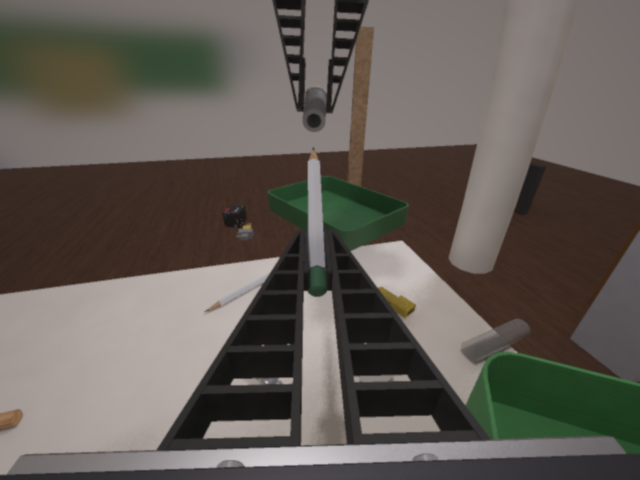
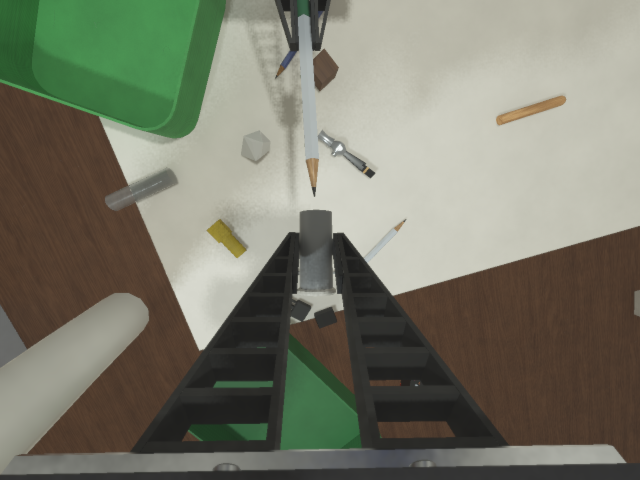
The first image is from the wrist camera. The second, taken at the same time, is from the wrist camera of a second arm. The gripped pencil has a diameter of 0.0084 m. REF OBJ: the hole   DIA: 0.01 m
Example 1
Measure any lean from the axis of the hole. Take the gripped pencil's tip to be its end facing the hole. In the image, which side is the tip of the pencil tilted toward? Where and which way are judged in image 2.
Right
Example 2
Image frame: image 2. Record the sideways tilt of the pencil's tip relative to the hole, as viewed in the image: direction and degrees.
Right, 3°
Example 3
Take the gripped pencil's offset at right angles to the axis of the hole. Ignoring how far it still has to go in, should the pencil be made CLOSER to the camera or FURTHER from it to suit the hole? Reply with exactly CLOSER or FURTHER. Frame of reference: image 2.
CLOSER
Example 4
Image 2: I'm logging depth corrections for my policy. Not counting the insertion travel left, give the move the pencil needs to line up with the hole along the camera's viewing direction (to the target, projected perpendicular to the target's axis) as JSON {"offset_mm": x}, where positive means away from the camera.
{"offset_mm": -13.4}
